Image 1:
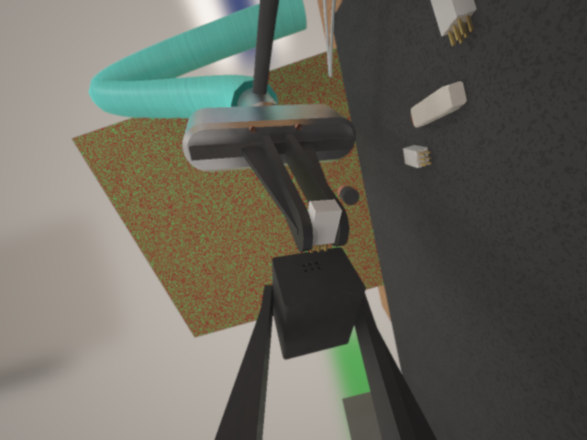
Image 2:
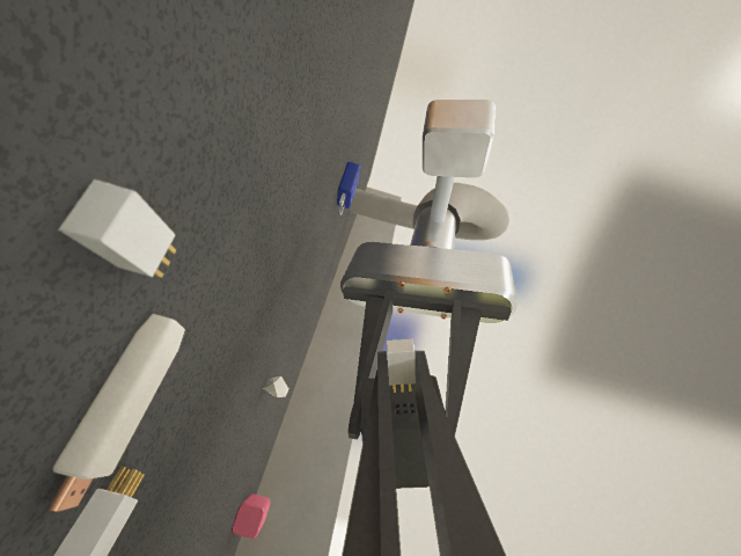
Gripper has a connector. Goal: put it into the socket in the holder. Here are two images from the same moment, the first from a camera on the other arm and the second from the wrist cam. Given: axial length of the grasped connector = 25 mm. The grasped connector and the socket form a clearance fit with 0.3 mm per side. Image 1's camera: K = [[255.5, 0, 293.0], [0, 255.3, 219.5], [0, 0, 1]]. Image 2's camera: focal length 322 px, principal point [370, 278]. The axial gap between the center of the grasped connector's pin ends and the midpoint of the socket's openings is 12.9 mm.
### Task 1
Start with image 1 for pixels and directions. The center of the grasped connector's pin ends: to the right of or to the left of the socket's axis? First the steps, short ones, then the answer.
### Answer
Tip at [317, 248], socket at [311, 266]
Gap along the axis ≈ 12.9 mm
Pushed straight in, it lands at [314, 267]
Its miss has a component of 3.2 px right
Scale that way ≈ 1.99 px/mm
Offset = 3.2 / 1.99 = 1.6 mm
So: right
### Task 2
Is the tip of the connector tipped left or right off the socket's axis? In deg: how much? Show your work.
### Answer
Tip at [317, 248]
20 mm back along its center line: [323, 215]
If it were straight, that would be at [321, 214]
The difference has a component of 2.2 px right
At about 2.35 px/mm, that's 2.2 / 2.35 = 0.9 mm
Its tail end leans asin(0.9 / 20) = 3° that way, so its tip points left
So: 3° left
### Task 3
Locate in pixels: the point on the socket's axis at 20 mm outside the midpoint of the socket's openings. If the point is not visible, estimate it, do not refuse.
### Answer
[315, 236]
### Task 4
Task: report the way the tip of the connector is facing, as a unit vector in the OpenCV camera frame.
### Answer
[-0.08, 0.79, 0.61]
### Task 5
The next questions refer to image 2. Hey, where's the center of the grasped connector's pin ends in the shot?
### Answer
[402, 388]
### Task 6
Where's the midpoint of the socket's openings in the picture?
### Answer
[404, 408]
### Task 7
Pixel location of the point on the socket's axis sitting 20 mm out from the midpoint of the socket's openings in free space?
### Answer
[405, 378]
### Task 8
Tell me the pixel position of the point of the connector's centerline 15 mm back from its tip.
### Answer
[400, 363]
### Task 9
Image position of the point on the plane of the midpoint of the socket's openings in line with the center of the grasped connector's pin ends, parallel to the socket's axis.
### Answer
[401, 406]
